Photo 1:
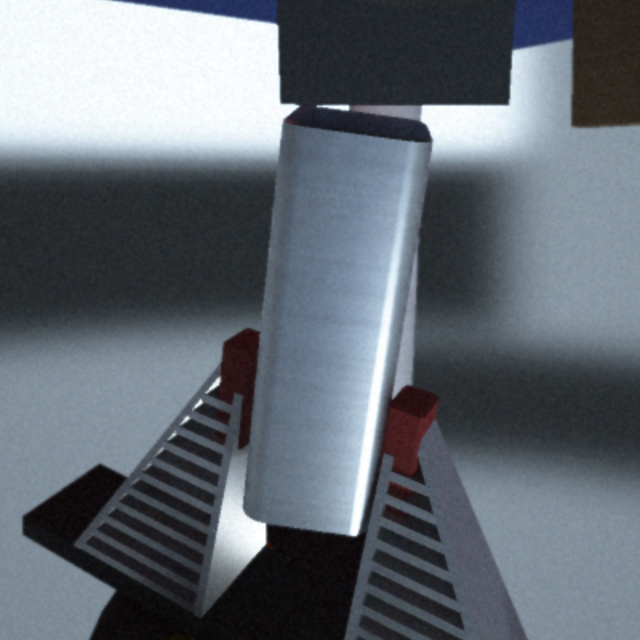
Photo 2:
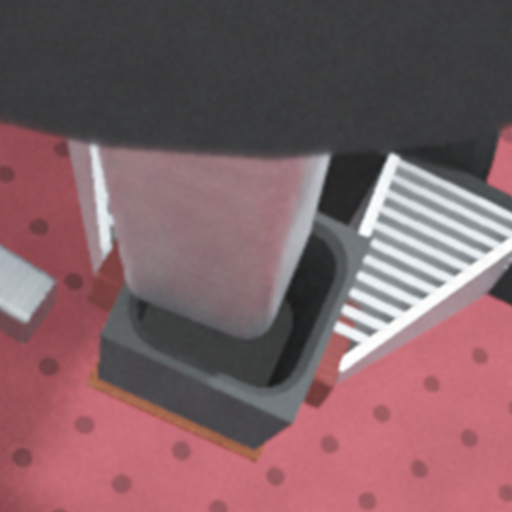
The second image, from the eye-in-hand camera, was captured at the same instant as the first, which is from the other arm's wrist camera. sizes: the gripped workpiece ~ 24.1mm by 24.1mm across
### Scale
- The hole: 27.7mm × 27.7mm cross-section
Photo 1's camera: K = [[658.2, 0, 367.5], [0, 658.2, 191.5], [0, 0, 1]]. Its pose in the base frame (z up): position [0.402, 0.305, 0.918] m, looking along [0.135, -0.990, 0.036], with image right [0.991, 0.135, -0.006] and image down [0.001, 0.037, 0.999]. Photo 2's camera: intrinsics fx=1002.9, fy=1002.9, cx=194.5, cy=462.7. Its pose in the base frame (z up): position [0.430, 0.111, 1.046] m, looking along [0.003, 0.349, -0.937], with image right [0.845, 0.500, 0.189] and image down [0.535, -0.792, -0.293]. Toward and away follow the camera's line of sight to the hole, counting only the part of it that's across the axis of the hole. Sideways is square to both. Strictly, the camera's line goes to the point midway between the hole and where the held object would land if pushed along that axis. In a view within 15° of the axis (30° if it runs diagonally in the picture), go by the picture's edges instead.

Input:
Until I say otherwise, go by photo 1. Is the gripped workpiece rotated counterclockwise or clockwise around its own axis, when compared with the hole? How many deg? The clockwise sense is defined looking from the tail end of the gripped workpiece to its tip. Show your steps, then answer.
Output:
Across its tip, its midline runs from (292,111) to (428,130)
Matched to the hole, that would run from (292,111) to (428,129)
So it's rolled about 1° counterclockwise
Answer: counterclockwise, 1 degree
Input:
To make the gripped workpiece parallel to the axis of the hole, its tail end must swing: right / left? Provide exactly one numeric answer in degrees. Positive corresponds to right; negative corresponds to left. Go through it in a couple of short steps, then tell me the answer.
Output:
Tip at (360,120)
50 mm back along its center line: (325,383)
If it were straight, that would be at (361,384)
The difference has a component of 35.1 px left
At about 5.31 px/mm, that's 35.1 / 5.31 = 6.6 mm
Its tail end leans asin(6.6 / 50) = 8° that way, so its tip points right
Answer: +8
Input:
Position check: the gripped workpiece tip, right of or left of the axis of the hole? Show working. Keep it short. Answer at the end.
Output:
Tip at (360,120), hole at (391,93)
Gap along the axis ≈ 4.3 mm
Pushed straight in, it lands at (360,94)
Its miss has a component of 31.4 px left
Scale that way ≈ 5.9 px/mm
Offset = 31.4 / 5.9 = 5.3 mm
Answer: left
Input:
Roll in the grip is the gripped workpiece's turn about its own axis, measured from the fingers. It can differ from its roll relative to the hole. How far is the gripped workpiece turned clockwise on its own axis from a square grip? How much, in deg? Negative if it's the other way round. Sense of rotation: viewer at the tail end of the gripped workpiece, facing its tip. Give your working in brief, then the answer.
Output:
Across its tip, its midline runs from (292,111) to (428,130)
Square in the fingers, that would run from (301,108) to (424,133)
So it's rolled about 23° clockwise
Answer: +23
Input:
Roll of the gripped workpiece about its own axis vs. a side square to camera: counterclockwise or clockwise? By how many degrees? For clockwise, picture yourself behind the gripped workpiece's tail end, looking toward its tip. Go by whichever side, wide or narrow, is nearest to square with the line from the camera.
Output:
counterclockwise, 2 degrees
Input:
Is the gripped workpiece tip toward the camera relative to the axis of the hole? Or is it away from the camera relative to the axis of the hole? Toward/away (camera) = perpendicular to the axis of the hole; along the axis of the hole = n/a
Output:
toward
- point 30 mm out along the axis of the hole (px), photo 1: (390,258)
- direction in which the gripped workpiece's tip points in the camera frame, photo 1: [0.13, -0.96, -0.24]
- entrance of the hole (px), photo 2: (239,285)
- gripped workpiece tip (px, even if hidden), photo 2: (218,250)
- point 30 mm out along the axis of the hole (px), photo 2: (274,222)
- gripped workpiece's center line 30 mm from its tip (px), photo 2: (222,162)
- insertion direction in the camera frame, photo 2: [-0.11, 0.10, 0.99]
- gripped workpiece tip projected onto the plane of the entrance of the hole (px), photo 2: (215,258)
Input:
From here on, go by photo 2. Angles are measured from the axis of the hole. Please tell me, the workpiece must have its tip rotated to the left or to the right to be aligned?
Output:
To the left.
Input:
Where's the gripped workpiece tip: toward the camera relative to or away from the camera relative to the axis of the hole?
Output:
away
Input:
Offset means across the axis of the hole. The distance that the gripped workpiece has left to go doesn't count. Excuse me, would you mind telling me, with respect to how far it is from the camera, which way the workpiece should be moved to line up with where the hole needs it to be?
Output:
Nearer the camera
